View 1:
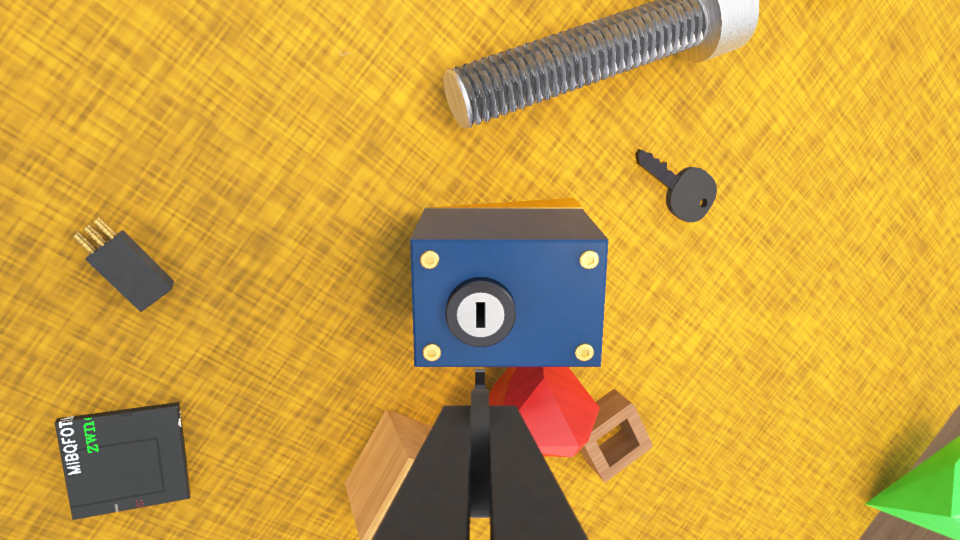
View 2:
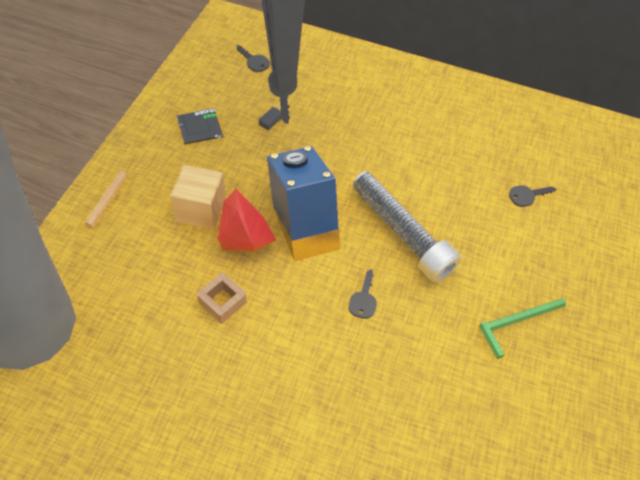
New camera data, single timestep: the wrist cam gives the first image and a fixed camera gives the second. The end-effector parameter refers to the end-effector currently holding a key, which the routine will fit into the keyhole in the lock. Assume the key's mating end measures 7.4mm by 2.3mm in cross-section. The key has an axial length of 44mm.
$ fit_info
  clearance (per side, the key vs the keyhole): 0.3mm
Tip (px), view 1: [479, 373]
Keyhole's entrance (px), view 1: [480, 315]
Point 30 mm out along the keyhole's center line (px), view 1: [480, 359]
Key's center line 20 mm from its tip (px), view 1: [479, 415]
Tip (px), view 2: [287, 123]
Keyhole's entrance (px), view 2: [294, 157]
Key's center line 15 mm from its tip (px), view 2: [285, 104]
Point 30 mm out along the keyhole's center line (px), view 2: [291, 122]
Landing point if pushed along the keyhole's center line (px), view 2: [290, 157]
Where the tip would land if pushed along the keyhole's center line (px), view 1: [479, 326]

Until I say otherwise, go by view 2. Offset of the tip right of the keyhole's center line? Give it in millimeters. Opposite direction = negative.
-3.3

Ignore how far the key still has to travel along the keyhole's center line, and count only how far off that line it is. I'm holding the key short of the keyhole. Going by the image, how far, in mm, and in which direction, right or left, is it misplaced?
3.3 mm, left

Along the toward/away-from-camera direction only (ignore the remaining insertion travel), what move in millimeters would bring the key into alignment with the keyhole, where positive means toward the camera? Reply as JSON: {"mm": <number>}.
{"mm": -0.7}

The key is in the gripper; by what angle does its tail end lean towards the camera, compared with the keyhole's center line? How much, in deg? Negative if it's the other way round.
0

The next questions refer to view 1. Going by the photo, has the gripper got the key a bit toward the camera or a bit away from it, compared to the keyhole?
A bit away from the camera, 3.4 mm.
